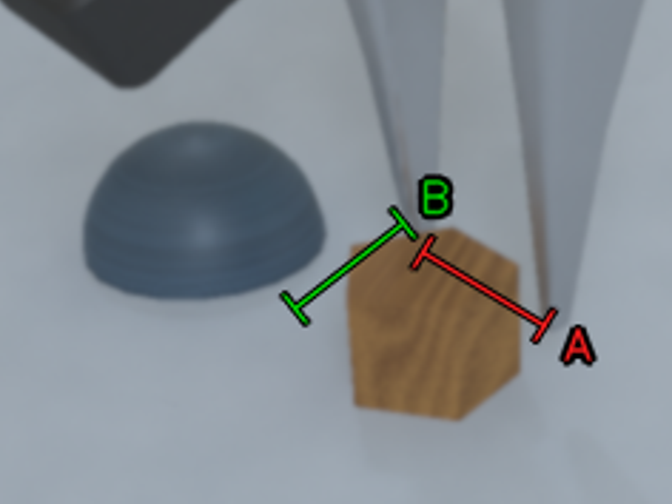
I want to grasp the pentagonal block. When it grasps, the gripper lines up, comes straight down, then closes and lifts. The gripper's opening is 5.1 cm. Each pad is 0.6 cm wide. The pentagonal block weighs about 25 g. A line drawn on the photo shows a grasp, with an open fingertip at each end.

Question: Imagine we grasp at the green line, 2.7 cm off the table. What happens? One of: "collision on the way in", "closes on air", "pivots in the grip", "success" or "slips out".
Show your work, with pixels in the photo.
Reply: Open fingertips: [295, 308] and [403, 223]
Way in: clear.
The fingers overlap it by 0.4 cm from their tips.
They meet a corner or a slope.
That's too steep for friction to hold.
Answer: slips out
